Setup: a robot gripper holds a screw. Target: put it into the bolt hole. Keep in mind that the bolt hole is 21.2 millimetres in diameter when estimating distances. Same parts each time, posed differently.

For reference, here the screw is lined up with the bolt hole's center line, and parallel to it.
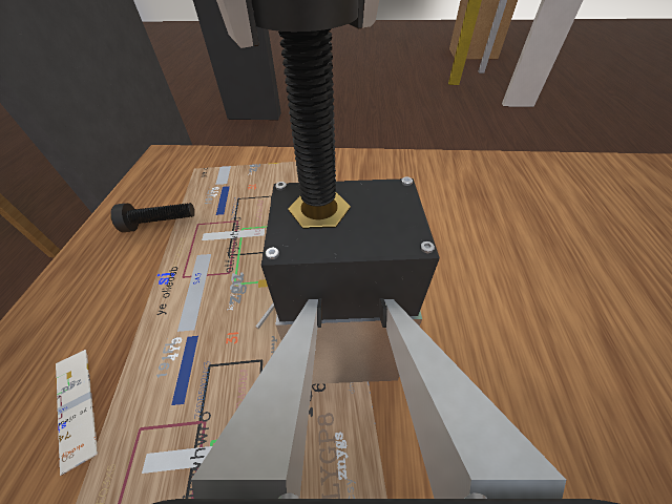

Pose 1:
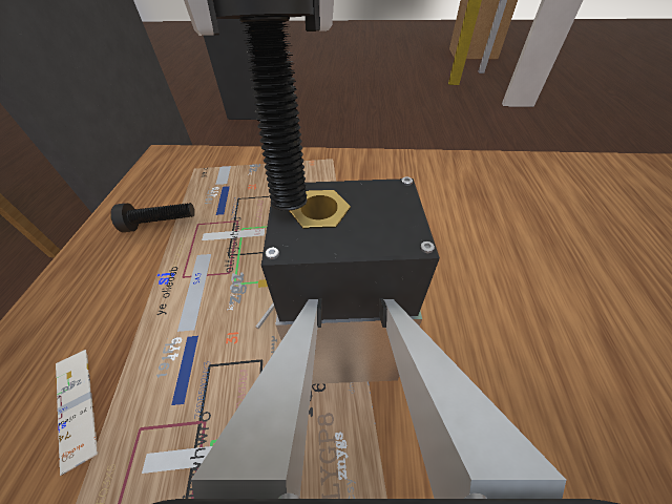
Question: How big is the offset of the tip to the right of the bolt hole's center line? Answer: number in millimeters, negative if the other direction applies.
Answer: -16.0

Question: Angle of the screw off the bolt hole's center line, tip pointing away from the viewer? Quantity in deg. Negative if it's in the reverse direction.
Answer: -13.6

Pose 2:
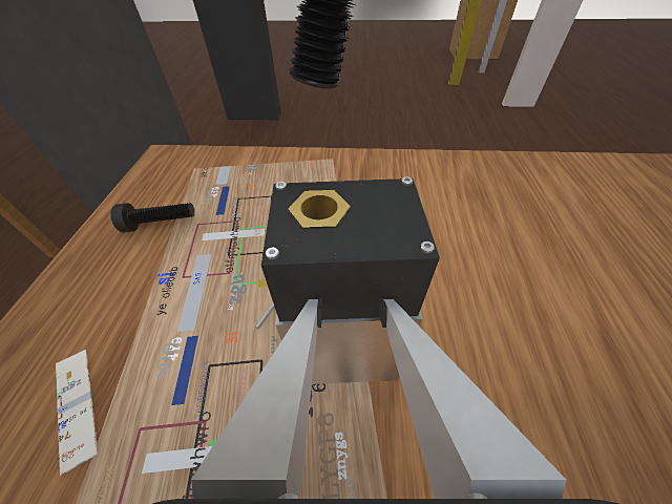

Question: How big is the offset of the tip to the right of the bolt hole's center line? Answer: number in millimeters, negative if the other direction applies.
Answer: +1.9

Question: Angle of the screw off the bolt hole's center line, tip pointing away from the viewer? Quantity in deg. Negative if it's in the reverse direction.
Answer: -5.8

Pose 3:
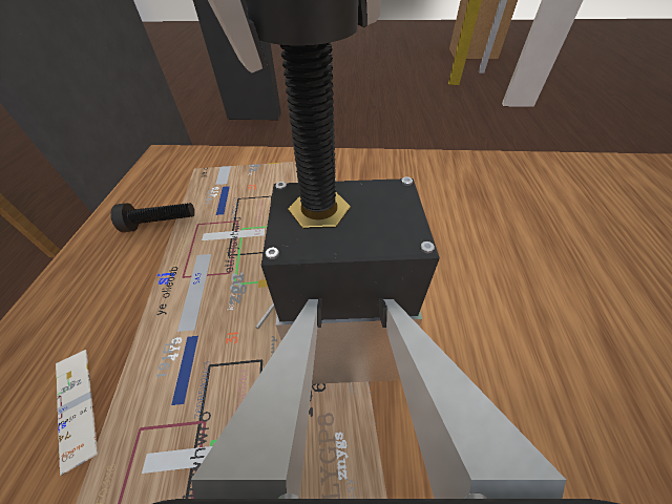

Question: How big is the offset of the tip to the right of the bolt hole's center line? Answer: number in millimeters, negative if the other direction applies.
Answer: -0.2

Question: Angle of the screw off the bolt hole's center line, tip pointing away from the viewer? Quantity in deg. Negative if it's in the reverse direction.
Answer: 0.0

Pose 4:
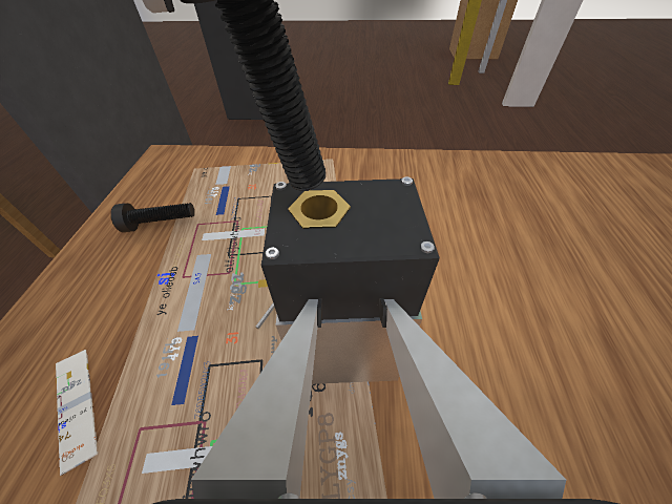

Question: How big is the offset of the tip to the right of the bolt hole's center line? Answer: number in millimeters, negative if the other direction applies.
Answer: -4.5

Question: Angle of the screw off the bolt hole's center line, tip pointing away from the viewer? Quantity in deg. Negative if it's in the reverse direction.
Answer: +3.4

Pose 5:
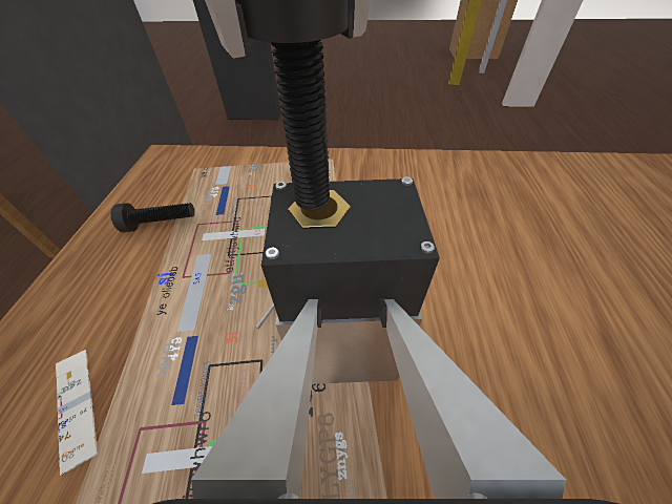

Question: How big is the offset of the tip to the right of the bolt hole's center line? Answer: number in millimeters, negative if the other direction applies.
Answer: -3.4

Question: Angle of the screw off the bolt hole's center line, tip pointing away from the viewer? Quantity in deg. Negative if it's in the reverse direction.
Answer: 0.0

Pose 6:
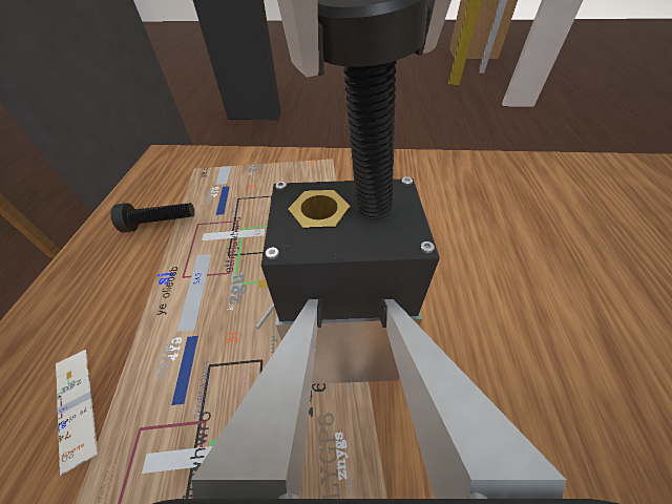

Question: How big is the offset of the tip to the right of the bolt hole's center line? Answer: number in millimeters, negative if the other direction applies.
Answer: +31.0

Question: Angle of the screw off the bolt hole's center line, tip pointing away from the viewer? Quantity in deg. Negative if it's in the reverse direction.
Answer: +3.0

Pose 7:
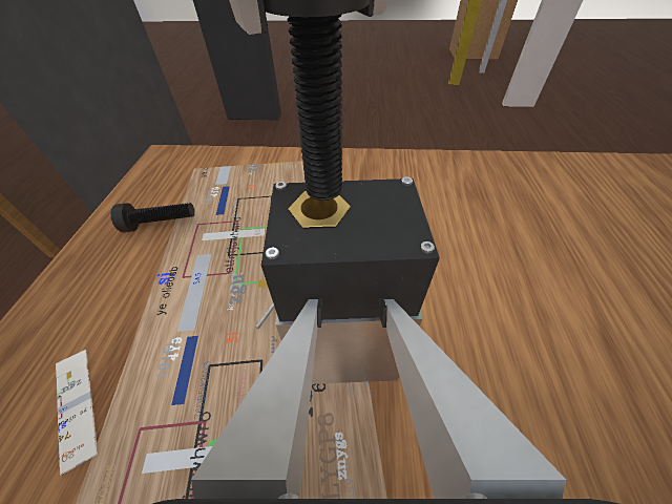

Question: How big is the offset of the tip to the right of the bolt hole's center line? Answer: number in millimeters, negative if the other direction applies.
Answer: +3.4

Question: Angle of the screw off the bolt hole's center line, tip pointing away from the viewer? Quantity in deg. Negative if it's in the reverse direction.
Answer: +0.2
